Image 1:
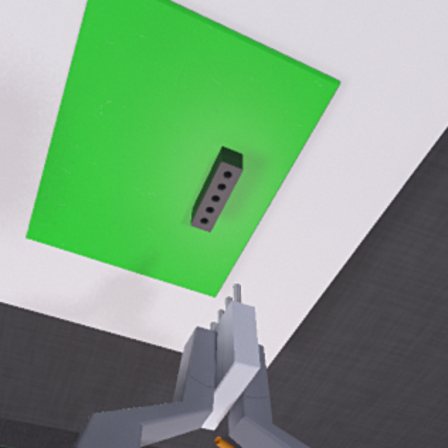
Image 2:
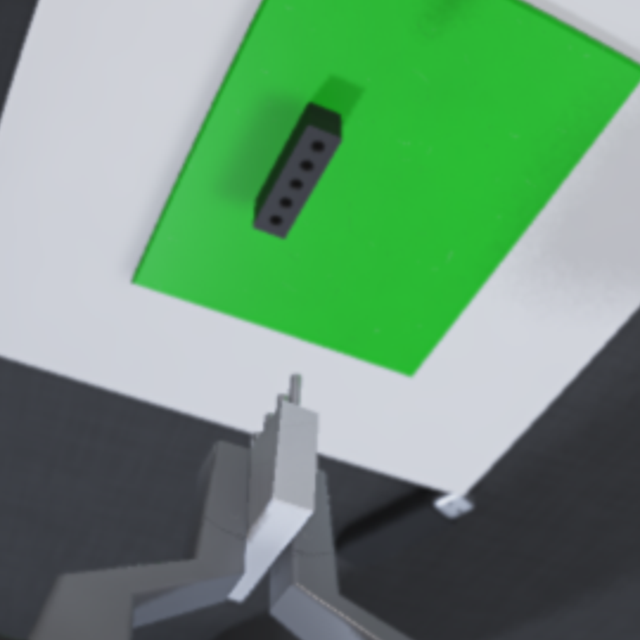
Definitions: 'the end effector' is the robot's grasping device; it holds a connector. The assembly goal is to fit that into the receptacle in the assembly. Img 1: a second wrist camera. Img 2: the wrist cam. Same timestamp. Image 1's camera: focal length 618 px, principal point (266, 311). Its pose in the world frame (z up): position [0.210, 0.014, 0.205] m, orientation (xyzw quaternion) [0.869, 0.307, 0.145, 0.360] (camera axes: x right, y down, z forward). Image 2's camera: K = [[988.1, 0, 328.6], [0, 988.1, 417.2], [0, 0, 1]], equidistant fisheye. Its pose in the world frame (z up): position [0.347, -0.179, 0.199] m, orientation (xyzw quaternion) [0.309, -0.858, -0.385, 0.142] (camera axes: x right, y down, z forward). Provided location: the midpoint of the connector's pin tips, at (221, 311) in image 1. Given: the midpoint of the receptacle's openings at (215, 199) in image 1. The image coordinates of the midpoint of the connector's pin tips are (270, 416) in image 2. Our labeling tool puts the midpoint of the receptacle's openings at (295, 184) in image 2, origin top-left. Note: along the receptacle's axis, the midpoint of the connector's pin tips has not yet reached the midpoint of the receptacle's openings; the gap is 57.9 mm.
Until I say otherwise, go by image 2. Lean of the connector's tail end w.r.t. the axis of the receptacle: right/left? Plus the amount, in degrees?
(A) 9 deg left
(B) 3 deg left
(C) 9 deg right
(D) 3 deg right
B
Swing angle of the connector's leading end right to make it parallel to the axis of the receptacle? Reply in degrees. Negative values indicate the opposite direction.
-3
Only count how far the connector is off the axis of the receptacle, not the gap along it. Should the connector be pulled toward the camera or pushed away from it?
pulled
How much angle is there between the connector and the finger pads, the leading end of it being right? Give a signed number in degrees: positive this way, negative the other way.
3
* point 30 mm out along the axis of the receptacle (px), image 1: (213, 257)
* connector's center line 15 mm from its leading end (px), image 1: (222, 356)
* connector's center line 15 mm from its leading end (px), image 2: (262, 488)
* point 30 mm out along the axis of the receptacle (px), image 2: (292, 280)
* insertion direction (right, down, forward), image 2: [-0.01, -0.75, 0.66]
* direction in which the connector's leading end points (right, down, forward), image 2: [0.04, -0.73, 0.68]
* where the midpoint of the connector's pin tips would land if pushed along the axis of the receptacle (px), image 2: (280, 206)
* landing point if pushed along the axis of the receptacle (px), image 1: (224, 185)
